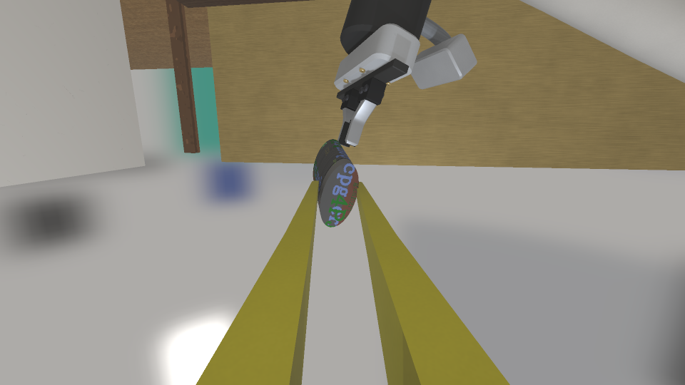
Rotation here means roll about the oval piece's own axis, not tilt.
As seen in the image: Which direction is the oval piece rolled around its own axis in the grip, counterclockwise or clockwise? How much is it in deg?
14° clockwise

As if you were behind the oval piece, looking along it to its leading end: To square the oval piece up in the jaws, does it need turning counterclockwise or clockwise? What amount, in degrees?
14° counterclockwise

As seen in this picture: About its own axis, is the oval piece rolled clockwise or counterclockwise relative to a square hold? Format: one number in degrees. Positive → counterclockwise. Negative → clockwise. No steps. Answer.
-14
